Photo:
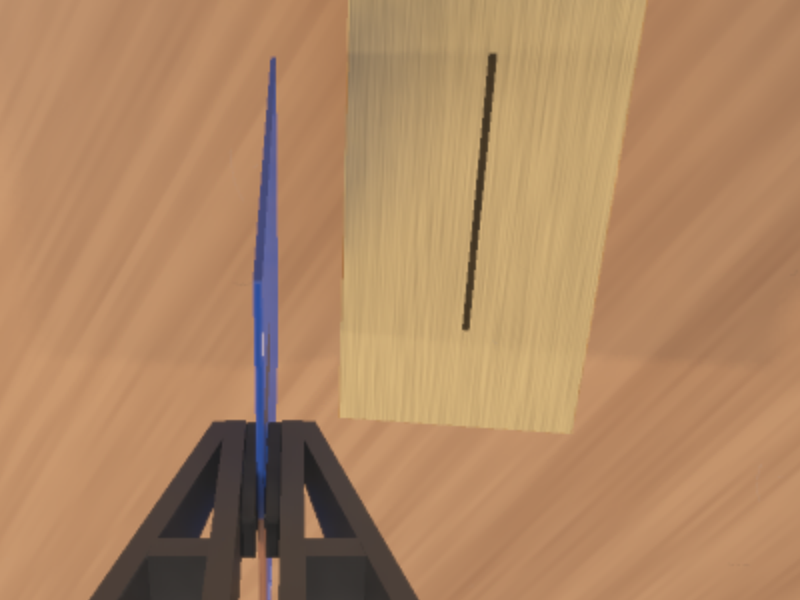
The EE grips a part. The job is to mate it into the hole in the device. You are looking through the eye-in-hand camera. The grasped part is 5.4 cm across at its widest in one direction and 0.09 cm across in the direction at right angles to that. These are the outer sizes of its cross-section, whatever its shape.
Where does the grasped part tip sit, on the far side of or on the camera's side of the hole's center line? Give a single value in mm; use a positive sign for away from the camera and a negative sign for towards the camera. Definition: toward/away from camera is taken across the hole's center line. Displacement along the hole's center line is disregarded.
4

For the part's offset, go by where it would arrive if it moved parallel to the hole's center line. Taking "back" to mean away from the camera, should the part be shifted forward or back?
forward

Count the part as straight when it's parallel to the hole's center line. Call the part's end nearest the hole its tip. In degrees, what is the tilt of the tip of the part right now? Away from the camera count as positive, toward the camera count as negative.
+5°

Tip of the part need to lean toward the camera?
Yes

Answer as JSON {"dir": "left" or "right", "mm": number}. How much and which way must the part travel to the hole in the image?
{"dir": "right", "mm": 36}

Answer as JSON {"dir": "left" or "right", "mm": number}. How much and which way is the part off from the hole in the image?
{"dir": "left", "mm": 36}

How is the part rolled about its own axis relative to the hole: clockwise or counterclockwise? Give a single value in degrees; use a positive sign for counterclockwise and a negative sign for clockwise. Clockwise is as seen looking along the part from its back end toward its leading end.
0

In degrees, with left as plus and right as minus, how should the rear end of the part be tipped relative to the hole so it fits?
+7°

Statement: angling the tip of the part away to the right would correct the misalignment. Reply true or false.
true
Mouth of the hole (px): [478, 202]
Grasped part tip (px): [274, 206]
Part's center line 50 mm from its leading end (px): [268, 343]
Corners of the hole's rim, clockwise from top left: [488, 58], [496, 58], [469, 326], [462, 326]
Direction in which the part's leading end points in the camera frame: [0.00, -0.47, 0.88]
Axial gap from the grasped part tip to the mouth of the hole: 3 mm
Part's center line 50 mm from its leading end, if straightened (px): [226, 363]
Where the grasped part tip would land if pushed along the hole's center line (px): [277, 199]
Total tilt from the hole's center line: 8 deg
